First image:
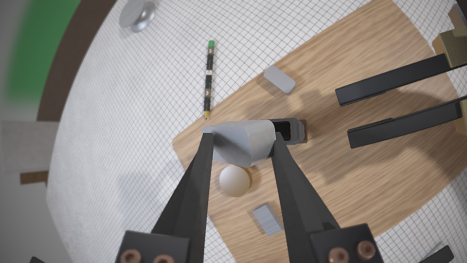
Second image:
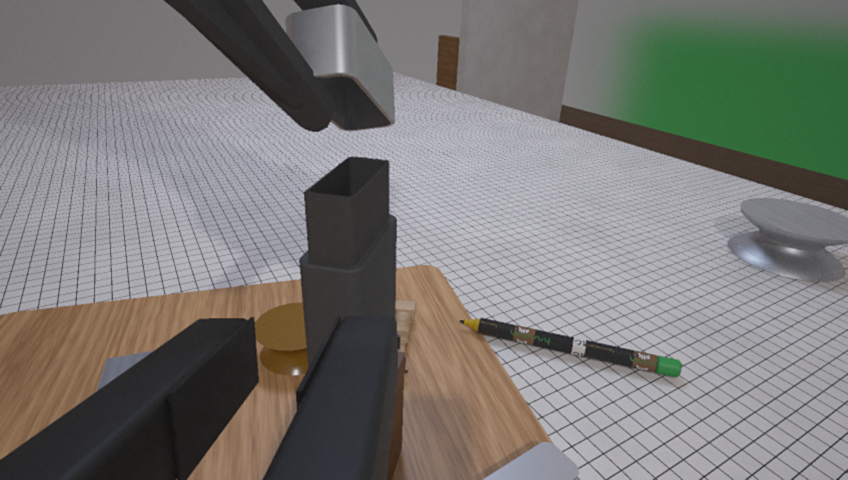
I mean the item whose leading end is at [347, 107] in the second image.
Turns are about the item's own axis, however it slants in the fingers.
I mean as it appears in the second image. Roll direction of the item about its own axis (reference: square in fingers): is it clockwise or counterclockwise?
Clockwise

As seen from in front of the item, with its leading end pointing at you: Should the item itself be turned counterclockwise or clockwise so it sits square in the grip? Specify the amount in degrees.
14.6° counterclockwise

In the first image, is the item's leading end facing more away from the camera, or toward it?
Away
